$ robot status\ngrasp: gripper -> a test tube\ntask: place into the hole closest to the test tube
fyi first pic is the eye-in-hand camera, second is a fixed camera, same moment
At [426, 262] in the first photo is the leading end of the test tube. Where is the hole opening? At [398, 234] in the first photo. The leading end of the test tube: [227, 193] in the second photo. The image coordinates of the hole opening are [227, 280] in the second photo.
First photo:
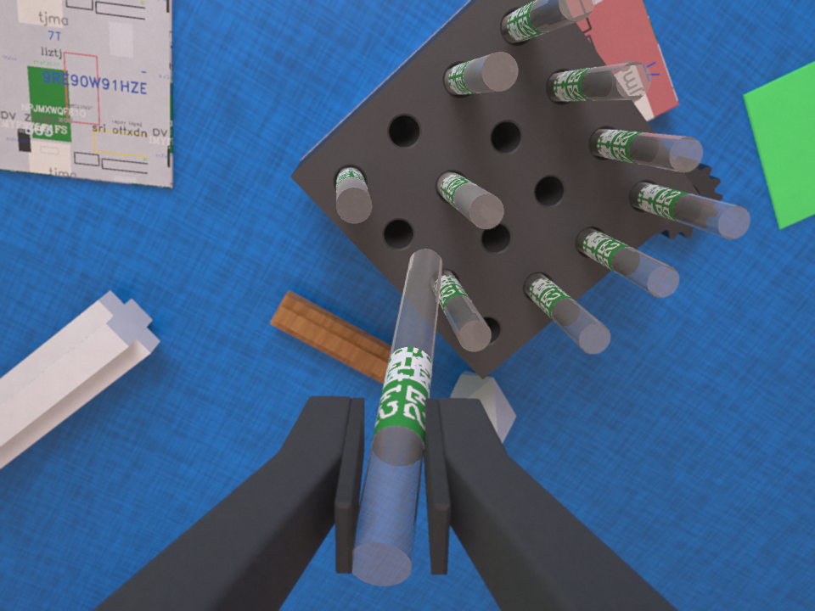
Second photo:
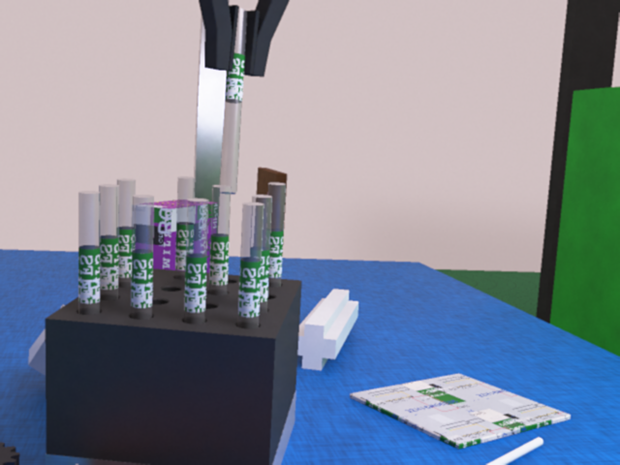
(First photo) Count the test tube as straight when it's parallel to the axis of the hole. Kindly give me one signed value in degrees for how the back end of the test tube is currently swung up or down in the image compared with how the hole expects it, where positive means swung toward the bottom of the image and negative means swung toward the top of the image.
+12°

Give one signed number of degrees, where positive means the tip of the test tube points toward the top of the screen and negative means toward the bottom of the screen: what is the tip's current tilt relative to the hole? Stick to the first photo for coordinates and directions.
12

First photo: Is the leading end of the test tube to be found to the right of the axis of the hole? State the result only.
Yes

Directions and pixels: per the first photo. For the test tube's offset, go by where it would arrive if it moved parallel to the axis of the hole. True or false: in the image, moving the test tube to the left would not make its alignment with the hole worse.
True

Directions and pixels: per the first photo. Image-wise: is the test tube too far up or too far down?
Too far up

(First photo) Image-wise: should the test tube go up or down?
Down
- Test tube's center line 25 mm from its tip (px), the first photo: [418, 313]
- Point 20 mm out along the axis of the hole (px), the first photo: [405, 248]
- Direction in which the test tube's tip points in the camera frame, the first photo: [0.09, -0.49, 0.87]
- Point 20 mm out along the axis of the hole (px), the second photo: [229, 240]
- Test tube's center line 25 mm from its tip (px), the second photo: [230, 140]
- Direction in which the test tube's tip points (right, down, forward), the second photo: [-0.05, 0.99, -0.10]
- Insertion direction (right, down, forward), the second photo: [-0.06, 0.98, 0.19]
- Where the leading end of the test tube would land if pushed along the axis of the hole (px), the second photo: [224, 282]
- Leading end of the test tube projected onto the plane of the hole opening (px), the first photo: [408, 230]
